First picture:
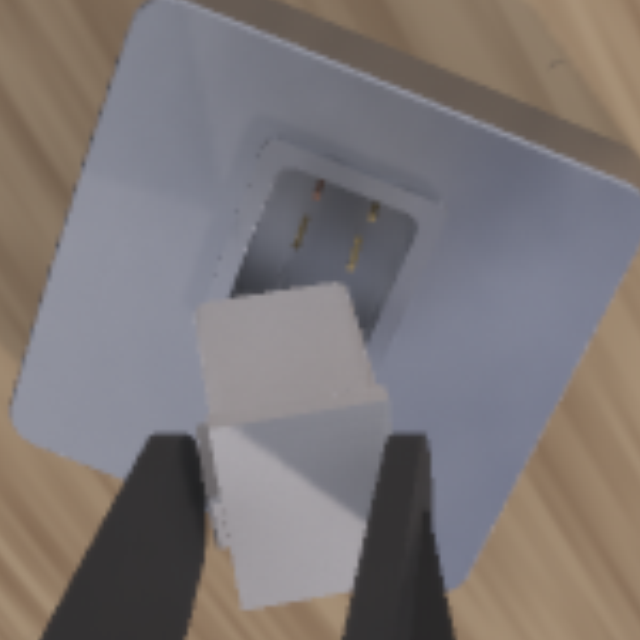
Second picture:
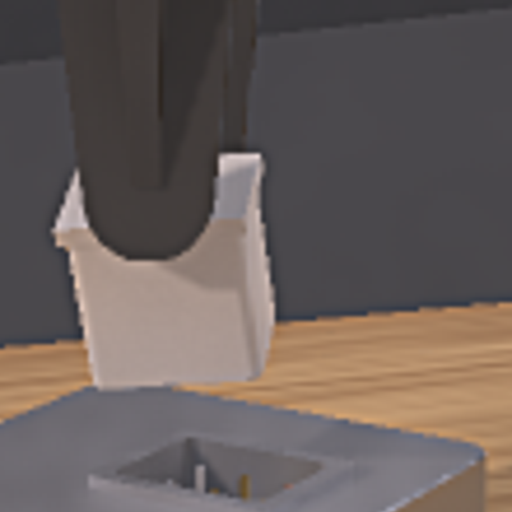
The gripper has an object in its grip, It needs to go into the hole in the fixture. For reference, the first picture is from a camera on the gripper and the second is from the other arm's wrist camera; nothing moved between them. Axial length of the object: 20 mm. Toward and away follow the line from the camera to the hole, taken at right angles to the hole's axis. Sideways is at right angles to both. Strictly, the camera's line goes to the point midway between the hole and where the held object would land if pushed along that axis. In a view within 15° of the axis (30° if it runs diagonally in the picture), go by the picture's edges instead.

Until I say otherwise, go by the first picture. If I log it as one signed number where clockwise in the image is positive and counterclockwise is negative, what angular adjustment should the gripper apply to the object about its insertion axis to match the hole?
25.1°
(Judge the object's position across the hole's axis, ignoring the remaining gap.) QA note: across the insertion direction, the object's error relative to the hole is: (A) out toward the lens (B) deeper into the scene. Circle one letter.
B
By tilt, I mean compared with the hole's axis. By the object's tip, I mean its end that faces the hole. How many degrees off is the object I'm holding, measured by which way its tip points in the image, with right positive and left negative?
-16.9°
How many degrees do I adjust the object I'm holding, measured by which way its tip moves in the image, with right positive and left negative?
16.9°
